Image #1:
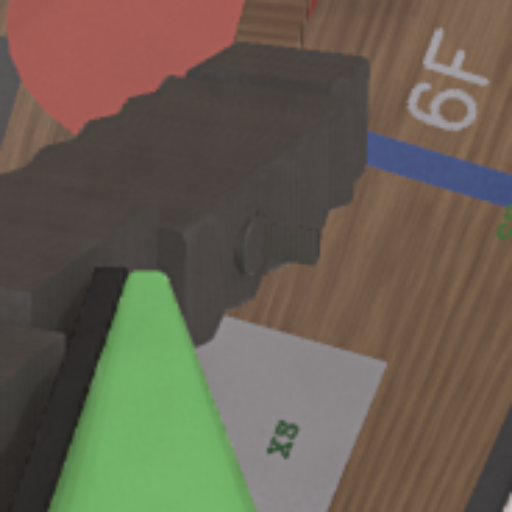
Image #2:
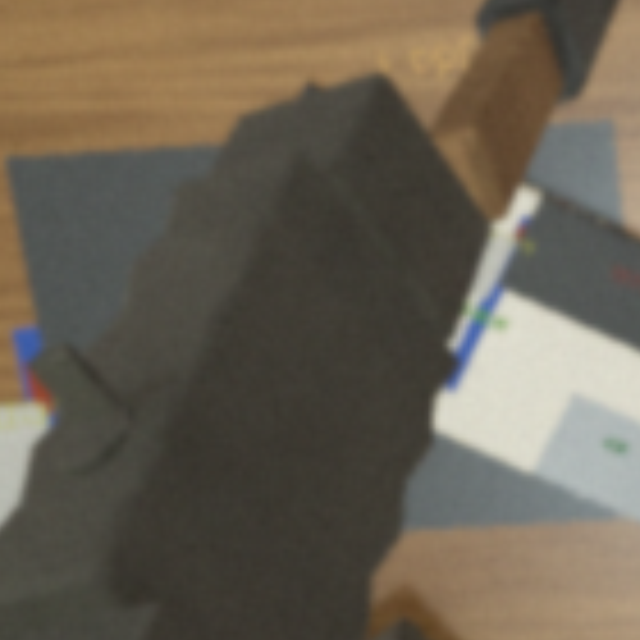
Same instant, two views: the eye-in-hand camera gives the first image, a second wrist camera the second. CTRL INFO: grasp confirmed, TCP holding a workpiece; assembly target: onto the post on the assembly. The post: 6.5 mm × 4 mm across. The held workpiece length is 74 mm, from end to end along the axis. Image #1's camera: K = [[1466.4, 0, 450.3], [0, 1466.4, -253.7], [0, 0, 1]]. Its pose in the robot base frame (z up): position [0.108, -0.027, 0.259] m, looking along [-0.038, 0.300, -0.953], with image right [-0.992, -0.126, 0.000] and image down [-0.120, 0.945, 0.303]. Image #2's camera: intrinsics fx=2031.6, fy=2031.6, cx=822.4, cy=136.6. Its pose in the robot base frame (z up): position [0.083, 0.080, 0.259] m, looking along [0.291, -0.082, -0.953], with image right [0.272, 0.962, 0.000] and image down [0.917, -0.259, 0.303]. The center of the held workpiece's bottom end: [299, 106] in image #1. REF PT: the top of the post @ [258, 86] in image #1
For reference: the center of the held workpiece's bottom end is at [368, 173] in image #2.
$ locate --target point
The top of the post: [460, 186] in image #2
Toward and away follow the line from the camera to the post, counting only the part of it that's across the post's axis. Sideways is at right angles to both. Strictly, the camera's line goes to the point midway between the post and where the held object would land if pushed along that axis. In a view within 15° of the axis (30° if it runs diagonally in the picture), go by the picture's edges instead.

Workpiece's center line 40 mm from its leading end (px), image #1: [53, 290]
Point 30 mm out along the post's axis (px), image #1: [208, 296]
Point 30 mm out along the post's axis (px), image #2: [357, 384]
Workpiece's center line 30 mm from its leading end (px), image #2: [192, 571]
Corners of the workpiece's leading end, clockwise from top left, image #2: [233, 114], [385, 65], [499, 230], [352, 272]
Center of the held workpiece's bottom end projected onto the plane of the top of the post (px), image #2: [393, 135]
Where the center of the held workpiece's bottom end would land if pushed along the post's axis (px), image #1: [307, 63]
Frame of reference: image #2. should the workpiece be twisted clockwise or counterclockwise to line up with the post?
clockwise
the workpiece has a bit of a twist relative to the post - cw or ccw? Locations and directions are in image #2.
ccw
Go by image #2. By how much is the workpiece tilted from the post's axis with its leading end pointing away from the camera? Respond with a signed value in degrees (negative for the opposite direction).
-21
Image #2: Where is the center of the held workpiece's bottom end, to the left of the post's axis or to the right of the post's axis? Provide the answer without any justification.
Left
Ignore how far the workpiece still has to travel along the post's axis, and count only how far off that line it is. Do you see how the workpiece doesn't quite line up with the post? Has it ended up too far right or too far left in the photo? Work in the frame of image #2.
It's ended up too far left.
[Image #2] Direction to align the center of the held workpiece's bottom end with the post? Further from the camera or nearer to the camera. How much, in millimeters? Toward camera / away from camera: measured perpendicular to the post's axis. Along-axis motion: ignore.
Further, 0.8 mm
